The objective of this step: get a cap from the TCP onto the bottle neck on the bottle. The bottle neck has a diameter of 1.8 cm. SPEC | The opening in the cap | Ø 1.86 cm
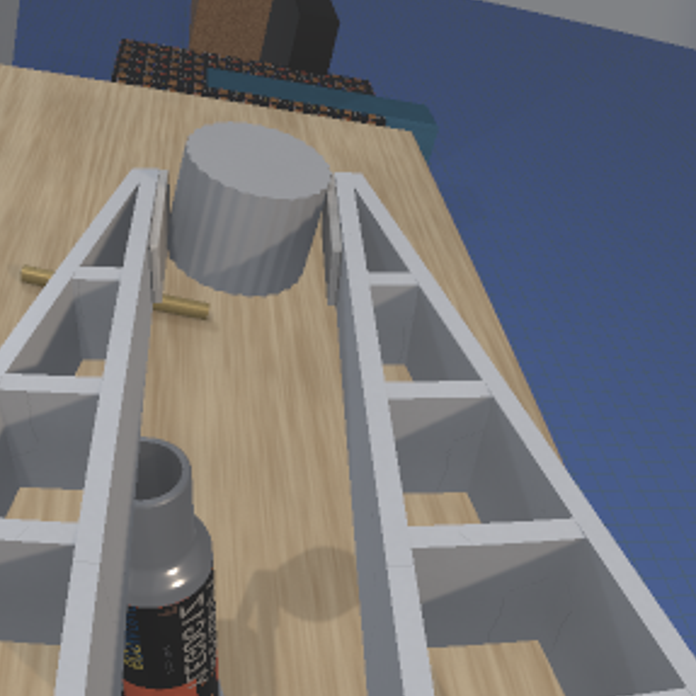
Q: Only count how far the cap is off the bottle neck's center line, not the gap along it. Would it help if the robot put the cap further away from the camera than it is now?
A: No
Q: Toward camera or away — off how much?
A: 7.0 mm away from the camera.
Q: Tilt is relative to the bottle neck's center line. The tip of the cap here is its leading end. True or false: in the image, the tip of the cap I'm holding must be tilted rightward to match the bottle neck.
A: True
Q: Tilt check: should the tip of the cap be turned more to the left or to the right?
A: right
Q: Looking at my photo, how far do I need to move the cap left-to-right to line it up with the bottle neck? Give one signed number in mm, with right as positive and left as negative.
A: -17.0 mm
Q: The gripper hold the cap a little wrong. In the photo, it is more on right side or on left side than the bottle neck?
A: Right side
